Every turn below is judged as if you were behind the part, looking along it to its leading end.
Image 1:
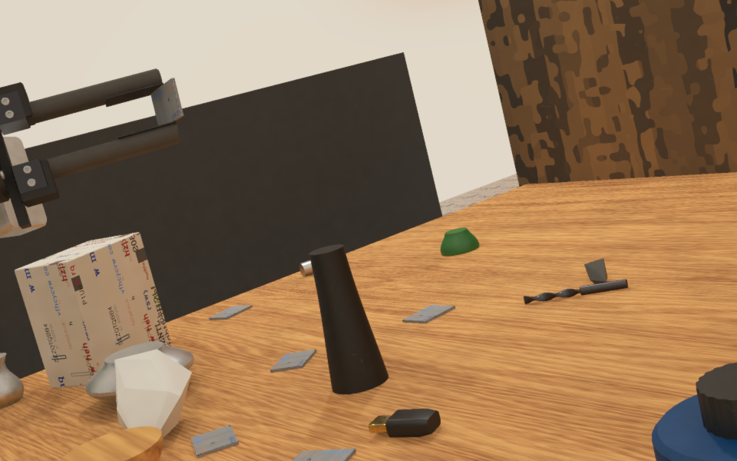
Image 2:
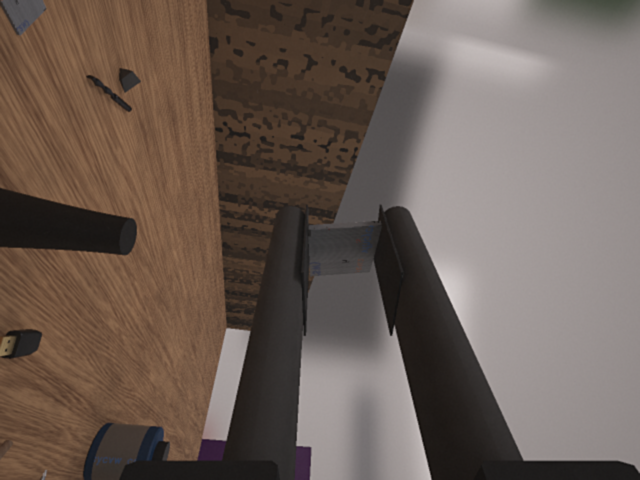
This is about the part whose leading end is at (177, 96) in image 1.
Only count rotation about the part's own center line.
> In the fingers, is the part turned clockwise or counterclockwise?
counterclockwise
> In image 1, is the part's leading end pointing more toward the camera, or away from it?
toward
